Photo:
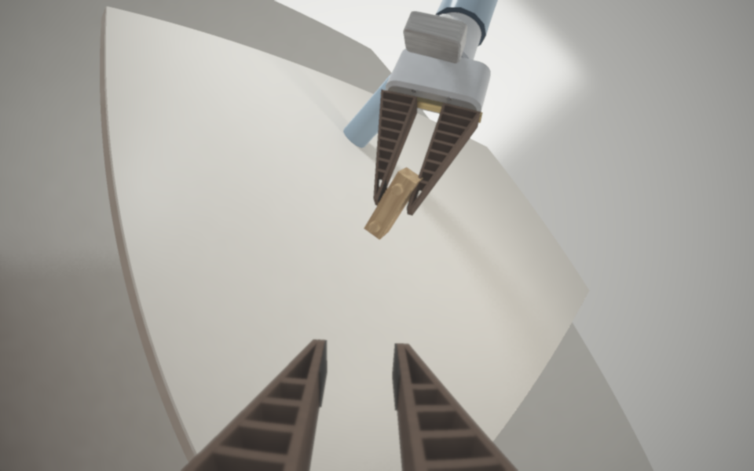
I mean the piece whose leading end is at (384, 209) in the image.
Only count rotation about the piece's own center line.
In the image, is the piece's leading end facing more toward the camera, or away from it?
toward
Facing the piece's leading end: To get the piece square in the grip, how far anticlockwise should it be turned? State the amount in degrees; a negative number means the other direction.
19
